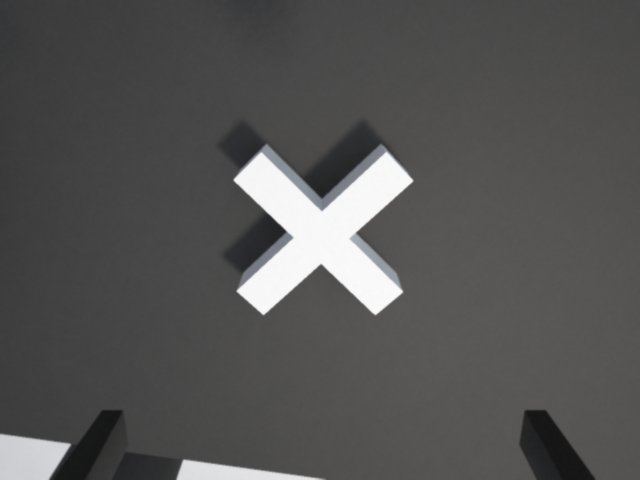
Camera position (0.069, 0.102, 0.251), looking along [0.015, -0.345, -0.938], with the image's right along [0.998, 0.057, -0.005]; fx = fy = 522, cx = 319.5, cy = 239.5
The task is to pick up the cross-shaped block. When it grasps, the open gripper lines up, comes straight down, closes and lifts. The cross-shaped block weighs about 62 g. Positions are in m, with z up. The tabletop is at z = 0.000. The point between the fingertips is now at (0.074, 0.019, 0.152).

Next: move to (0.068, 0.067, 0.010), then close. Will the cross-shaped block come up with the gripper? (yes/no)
no

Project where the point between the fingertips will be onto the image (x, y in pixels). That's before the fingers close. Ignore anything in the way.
(315, 128)

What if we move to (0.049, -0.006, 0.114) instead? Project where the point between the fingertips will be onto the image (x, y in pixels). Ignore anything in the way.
(237, 405)

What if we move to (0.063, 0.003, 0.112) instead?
(283, 381)

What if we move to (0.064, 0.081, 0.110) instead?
(296, 128)

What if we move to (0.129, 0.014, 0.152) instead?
(552, 458)

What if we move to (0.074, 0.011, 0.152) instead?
(321, 454)

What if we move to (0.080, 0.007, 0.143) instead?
(341, 444)

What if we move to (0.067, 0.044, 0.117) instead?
(303, 270)
